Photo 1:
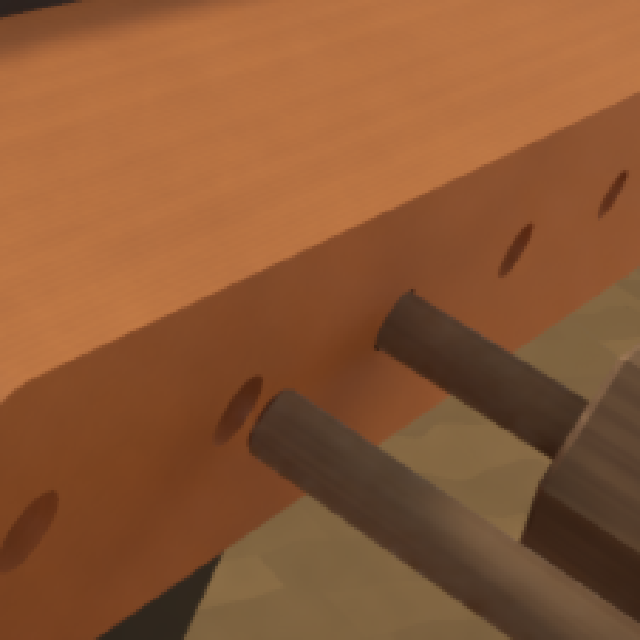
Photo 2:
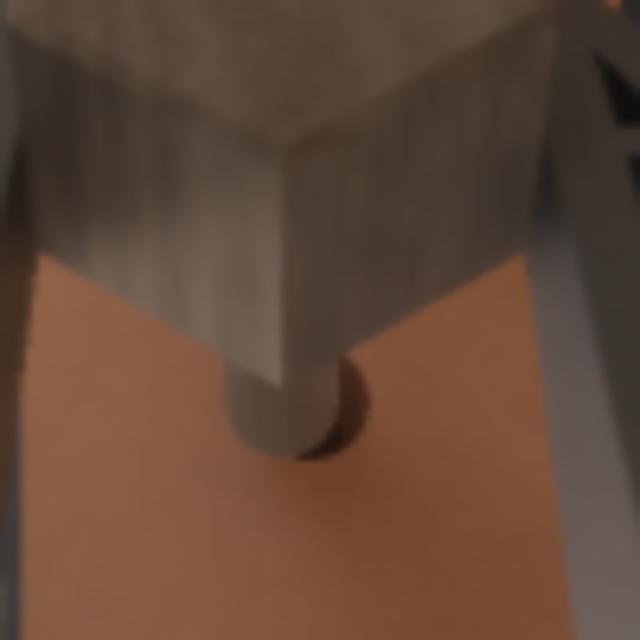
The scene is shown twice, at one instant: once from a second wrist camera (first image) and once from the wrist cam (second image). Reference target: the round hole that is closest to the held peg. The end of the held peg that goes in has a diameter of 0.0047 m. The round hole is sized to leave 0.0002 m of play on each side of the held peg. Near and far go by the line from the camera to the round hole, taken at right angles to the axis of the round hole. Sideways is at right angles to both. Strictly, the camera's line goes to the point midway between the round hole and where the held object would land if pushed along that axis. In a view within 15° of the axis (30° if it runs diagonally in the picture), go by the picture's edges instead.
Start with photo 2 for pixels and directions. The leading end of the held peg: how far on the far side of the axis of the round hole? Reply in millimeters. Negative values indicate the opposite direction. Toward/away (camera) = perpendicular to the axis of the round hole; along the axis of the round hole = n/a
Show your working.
Photo 2: tip at (281, 404), round hole at (309, 400)
Photo 1: tip at (267, 418), round hole at (238, 410)
Let g be the gap along the axis, d the offset away from photo 2's camera, and s the offset to the right in photo 2
s ≈ -1.1 mm
In photo 2 it looks -0.2 mm out along the axis: 0.35 g + 0.94 d + 0.01 s = -0.2
In photo 1 it looks 1.6 mm out along the axis: 0.97 g + 0.24 d + 0.12 s = 1.6
Solving: g = 2.0 mm, d = -1.0 mm
Final answer: -1.0

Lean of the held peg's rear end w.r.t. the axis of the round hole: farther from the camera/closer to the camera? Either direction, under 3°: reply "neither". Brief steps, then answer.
If it were straight, the held peg would be seen about 21° from end-on
It's seen about 21° from end-on
Its rear end leans 21 - 21 = 0°
Final answer: neither

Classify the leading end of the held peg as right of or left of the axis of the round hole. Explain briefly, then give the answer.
Tip at (281, 404), round hole at (309, 400)
Gap along the axis ≈ 2.0 mm
Pushed straight in, it lands at (281, 422)
Its miss has a component of 27.3 px left
Scale that way ≈ 23.89 px/mm
Offset = 27.3 / 23.89 = 1.1 mm
Final answer: Left

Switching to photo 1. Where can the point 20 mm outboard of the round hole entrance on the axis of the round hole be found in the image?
(545, 624)

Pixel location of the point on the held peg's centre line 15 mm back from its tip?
(498, 578)

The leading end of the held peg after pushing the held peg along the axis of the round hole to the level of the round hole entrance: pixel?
(238, 398)

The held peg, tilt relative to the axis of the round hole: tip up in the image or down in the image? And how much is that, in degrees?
0°
